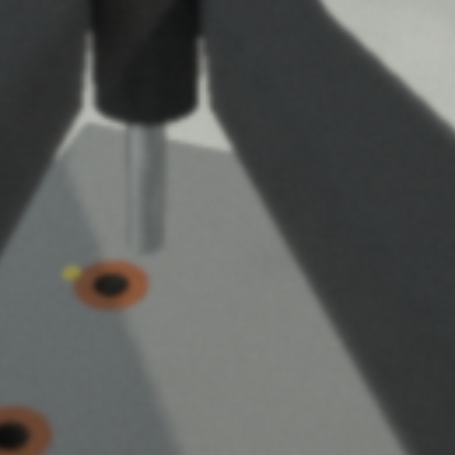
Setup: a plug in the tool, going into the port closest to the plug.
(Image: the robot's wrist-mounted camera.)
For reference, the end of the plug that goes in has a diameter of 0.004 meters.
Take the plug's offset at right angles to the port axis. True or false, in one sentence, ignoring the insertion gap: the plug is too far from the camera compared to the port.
False, it is not too far from the camera.
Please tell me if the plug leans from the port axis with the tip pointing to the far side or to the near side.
Near side
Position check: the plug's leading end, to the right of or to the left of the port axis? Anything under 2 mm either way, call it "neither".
Right
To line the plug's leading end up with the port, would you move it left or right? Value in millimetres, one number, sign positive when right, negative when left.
-4
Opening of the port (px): x=111, y=285
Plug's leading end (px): x=146, y=246
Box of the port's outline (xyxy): [92, 272, 130, 297]
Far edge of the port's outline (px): x=110, y=272
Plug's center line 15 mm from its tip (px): x=146, y=126
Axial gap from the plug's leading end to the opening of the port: 10 mm
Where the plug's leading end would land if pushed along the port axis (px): x=149, y=317
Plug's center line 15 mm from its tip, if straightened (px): x=141, y=133
